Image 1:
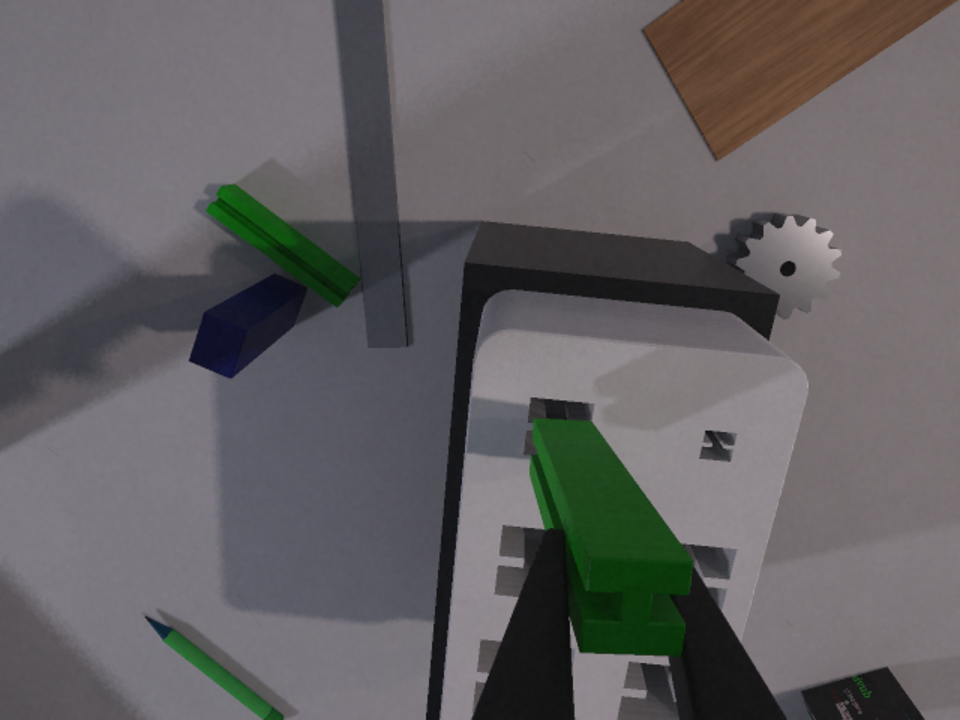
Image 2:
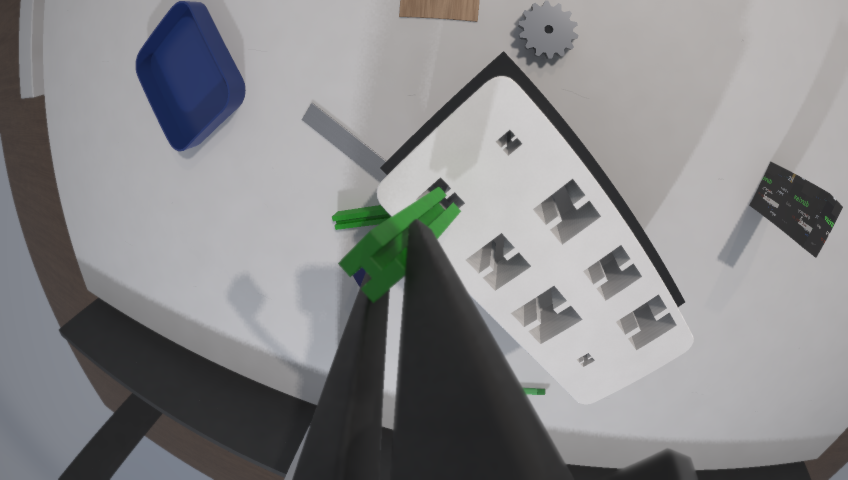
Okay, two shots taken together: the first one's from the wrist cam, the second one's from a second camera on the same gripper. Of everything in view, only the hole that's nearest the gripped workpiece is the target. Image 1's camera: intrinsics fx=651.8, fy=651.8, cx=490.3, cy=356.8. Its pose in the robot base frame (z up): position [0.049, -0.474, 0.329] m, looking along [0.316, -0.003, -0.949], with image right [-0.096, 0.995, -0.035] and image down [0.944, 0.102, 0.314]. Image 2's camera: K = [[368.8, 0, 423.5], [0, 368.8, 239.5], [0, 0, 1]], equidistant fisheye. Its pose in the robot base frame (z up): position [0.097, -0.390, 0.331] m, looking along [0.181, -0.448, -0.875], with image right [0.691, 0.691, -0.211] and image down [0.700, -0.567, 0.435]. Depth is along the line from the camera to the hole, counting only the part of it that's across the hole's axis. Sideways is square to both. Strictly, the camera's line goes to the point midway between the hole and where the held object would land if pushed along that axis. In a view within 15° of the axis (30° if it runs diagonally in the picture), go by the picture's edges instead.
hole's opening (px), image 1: (558, 429)
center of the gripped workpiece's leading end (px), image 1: (560, 447)
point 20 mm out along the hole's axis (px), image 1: (563, 464)
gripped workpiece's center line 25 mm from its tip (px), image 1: (576, 481)
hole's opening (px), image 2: (440, 201)
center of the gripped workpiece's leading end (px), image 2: (438, 209)
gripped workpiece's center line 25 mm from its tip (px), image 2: (423, 222)
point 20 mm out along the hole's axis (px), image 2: (432, 217)
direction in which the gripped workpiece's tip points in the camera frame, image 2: [0.28, -0.29, 0.92]
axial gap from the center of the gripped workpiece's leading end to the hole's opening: 8.5 mm
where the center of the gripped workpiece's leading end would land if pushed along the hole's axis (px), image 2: (441, 202)
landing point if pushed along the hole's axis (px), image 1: (558, 433)
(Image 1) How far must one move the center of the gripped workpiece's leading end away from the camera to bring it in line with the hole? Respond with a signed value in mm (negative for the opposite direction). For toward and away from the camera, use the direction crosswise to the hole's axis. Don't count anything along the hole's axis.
-1.1
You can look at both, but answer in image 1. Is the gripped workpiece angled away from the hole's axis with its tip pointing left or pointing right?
left
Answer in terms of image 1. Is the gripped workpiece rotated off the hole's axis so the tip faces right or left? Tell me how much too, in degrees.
left, 5.6°
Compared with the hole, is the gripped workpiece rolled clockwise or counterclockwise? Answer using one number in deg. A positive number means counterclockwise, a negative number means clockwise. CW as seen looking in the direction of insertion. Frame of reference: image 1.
1.6
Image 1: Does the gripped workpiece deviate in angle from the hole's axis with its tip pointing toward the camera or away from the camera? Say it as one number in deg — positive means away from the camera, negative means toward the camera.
7.9
